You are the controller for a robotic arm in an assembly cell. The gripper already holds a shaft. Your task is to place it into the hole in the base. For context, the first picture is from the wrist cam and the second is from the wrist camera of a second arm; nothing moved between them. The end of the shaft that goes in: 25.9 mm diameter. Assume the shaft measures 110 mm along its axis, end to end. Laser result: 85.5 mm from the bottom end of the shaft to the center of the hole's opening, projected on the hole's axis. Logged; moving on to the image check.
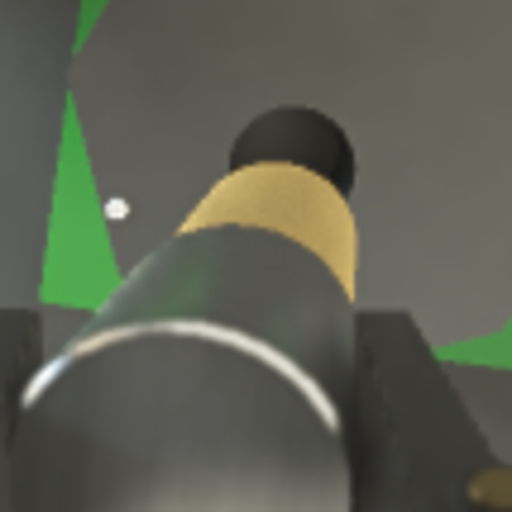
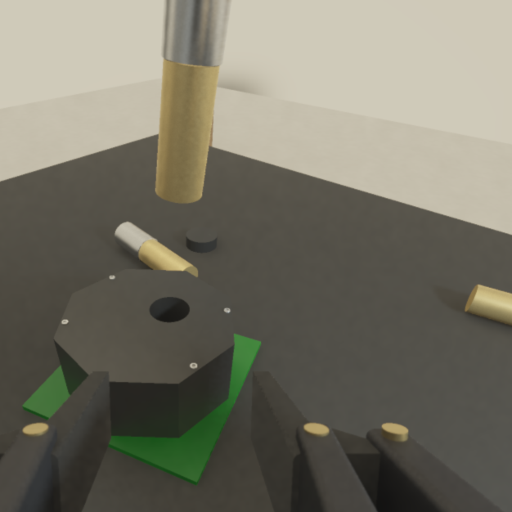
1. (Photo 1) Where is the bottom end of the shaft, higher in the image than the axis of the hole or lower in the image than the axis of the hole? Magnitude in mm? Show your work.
Leading end at [274, 243], hole at [292, 169]
Gap along the axis ≈ 85.5 mm
Pushed straight in, it lands at [260, 169]
Its miss has a component of 0.8 px toward the bottom of the picture
Scale that way ≈ 4.45 px/mm
Offset = 0.8 / 4.45 = 0.2 mm
=> 0.2 mm lower

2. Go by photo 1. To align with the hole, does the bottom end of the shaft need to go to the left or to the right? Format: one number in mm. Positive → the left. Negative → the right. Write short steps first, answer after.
Leading end at [274, 243], hole at [292, 169]
Gap along the axis ≈ 85.5 mm
Pushed straight in, it lands at [260, 169]
Its miss has a component of 32.1 px to the left
Scale that way ≈ 4.53 px/mm
Offset = 32.1 / 4.53 = 7.1 mm
=> -7.1

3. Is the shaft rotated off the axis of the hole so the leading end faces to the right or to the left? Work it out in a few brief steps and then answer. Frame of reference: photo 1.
Leading end at [274, 243]
50 mm back along its center line: [245, 317]
If it were straight, that would be at [289, 321]
The difference has a component of 43.7 px to the left
At about 8.27 px/mm, that's 43.7 / 8.27 = 5.3 mm
Its rear end leans asin(5.3 / 50) = 6° that way, so its leading end points to the right
=> right
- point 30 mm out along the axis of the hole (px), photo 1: [299, 189]
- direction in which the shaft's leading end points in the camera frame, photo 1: [0.11, -0.09, 0.99]
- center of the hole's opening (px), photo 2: [169, 309]
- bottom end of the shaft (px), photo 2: [178, 192]
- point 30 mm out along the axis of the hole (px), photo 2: [168, 273]
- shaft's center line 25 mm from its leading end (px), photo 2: [183, 146]
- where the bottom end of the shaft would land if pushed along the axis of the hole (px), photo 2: [179, 310]

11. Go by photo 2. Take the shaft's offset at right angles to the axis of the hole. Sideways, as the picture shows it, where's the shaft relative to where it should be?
Too far right

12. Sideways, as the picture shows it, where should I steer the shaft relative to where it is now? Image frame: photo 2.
Further left
